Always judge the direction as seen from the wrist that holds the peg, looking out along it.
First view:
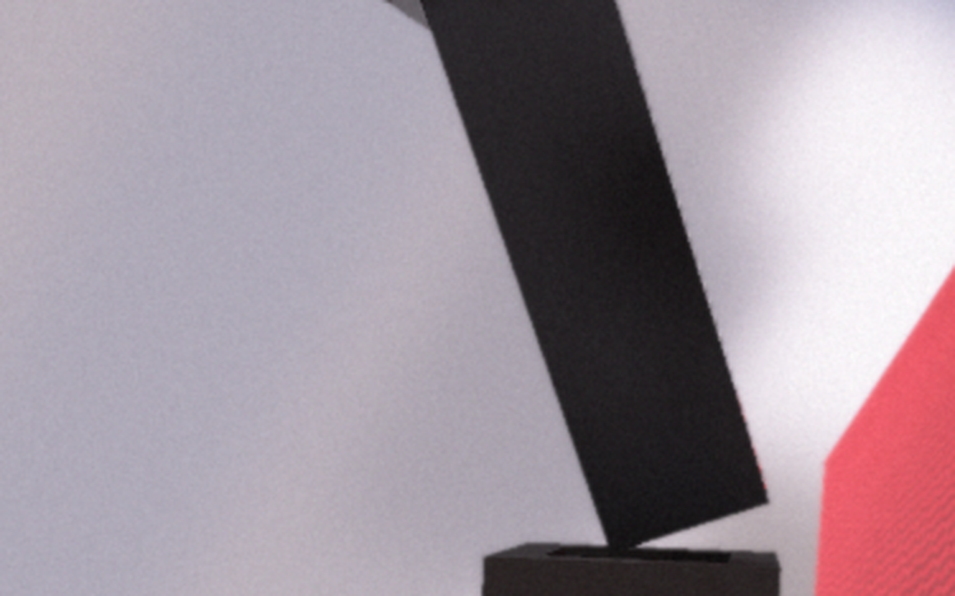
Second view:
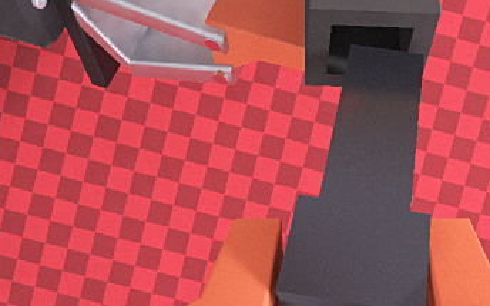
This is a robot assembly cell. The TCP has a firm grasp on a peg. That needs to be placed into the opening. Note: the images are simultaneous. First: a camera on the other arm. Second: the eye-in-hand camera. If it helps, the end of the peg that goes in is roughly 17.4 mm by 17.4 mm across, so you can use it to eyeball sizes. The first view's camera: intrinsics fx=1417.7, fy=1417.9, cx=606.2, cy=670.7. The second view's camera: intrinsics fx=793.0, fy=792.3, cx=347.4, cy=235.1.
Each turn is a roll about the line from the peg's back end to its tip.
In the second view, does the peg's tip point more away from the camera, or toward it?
away

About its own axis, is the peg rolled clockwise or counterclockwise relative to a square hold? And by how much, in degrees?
clockwise, 6 degrees
